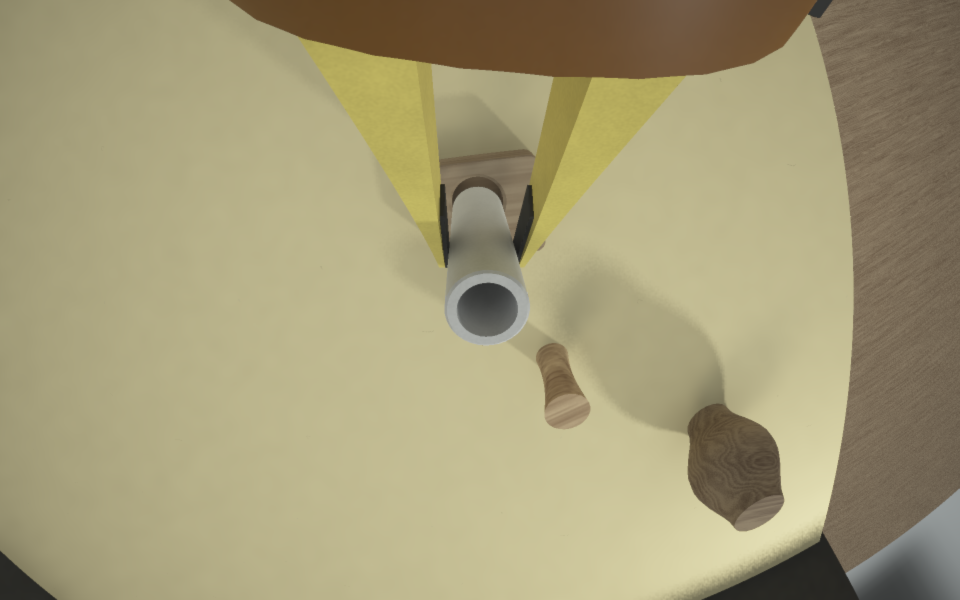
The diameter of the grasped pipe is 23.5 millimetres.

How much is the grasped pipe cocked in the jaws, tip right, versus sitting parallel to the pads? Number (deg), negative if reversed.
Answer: 0
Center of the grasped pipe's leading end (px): (477, 211)
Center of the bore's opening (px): (477, 202)
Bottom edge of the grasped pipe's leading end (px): (477, 234)
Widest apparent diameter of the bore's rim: 52 px
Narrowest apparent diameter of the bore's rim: 49 px
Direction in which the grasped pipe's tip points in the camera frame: [0.00, -0.45, 0.89]
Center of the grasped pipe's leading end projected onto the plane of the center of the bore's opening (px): (476, 202)
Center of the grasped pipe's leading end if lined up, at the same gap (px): (478, 210)
